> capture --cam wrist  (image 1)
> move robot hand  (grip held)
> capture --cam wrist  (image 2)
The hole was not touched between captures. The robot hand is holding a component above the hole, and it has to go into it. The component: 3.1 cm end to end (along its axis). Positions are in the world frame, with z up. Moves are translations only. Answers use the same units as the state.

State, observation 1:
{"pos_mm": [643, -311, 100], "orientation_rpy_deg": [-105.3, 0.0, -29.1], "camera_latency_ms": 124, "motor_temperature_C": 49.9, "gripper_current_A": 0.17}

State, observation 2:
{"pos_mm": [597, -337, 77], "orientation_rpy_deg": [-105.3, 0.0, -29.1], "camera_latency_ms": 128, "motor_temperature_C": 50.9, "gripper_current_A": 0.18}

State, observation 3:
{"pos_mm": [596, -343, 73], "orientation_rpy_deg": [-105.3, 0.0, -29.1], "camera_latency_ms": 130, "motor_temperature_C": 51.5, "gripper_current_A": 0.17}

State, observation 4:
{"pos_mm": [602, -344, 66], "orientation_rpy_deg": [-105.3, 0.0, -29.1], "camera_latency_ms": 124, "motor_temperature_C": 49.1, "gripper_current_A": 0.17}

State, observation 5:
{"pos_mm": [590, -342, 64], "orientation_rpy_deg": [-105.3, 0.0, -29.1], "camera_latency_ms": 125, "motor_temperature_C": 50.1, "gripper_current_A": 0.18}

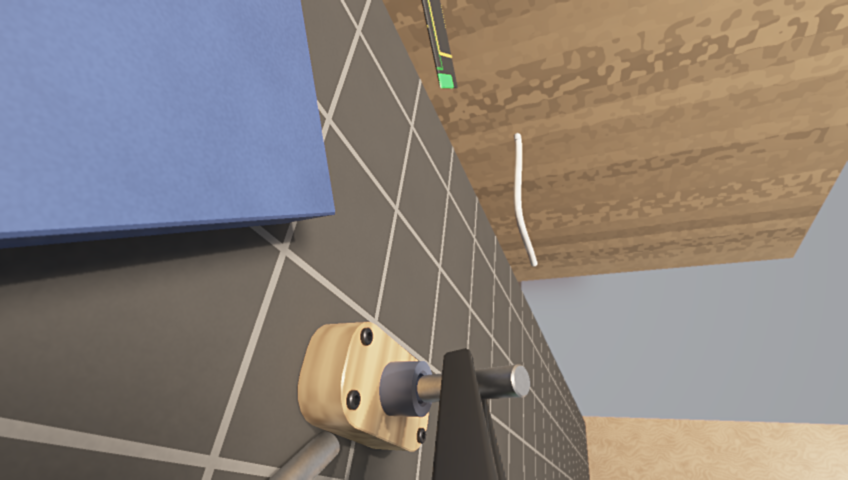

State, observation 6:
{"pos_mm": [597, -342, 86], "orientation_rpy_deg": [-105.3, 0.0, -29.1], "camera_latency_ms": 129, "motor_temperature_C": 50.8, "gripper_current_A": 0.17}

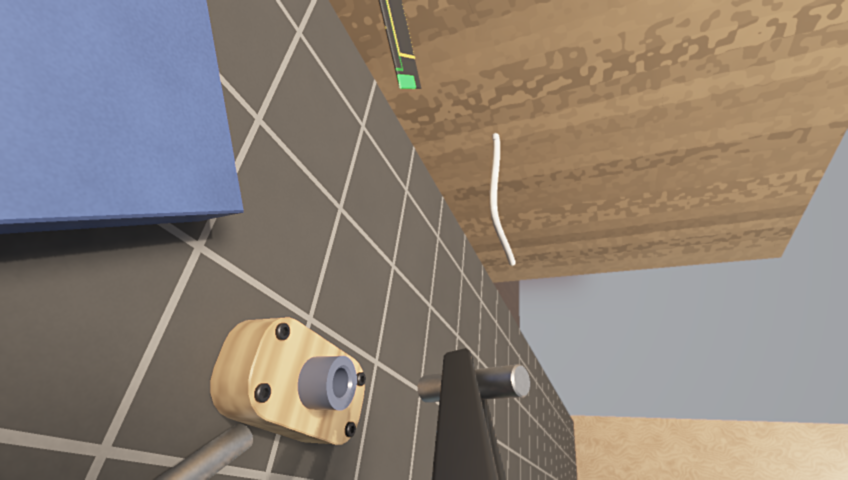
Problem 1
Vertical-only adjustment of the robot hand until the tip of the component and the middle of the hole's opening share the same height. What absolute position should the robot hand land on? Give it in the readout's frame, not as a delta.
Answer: [597, -342, 61]
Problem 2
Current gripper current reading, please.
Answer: 0.17 A
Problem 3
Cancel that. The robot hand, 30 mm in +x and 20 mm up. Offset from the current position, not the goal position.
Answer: [30, 0, 20]
